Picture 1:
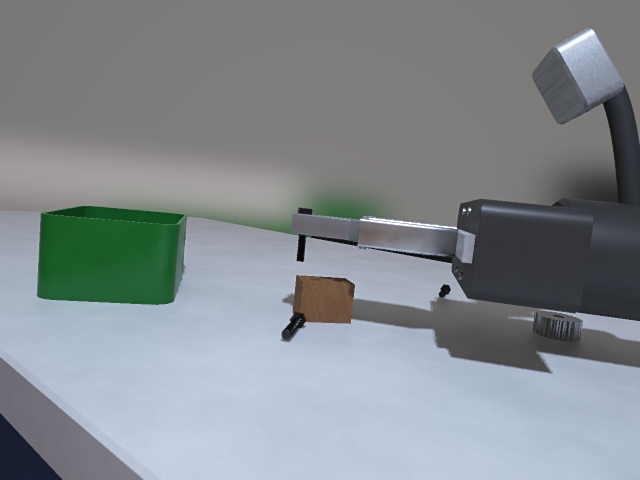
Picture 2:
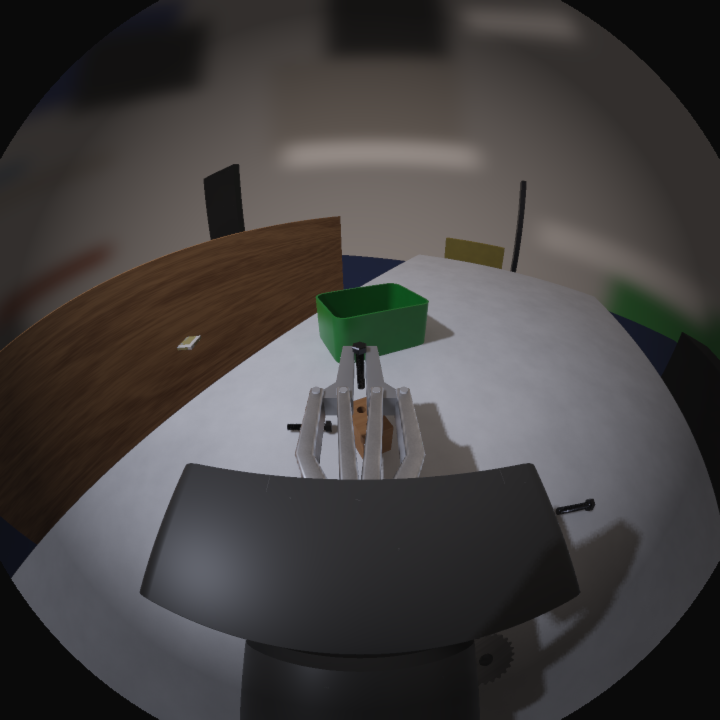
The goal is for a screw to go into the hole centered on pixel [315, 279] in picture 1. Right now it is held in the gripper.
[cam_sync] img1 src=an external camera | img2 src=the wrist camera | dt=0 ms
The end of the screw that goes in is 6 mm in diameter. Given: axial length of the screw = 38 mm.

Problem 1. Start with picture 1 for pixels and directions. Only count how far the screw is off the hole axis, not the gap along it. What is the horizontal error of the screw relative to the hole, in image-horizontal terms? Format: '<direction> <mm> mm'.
left 12.3 mm

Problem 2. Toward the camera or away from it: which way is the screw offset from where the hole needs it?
Away
